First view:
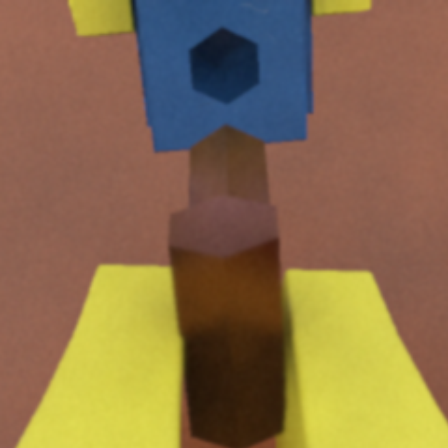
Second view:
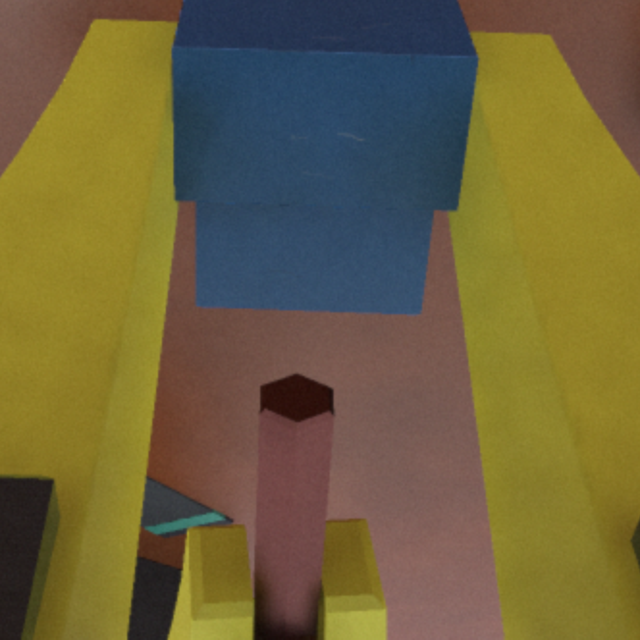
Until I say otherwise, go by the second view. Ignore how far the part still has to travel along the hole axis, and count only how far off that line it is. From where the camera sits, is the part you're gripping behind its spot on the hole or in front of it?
Behind
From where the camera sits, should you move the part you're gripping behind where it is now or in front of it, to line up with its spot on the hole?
In front
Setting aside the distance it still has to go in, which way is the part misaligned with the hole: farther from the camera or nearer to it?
Farther
